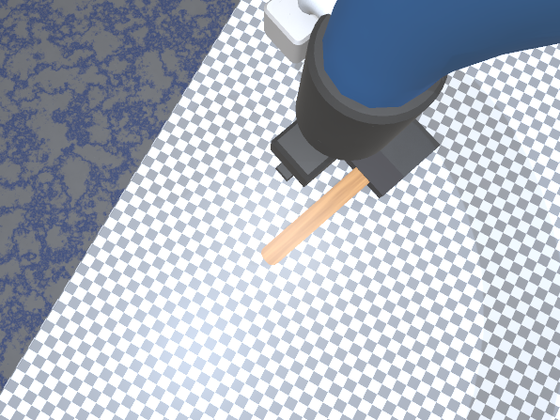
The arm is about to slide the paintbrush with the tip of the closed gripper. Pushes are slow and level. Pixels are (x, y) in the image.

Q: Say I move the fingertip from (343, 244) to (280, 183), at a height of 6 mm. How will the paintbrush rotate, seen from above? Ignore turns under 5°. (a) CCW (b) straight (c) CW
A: c
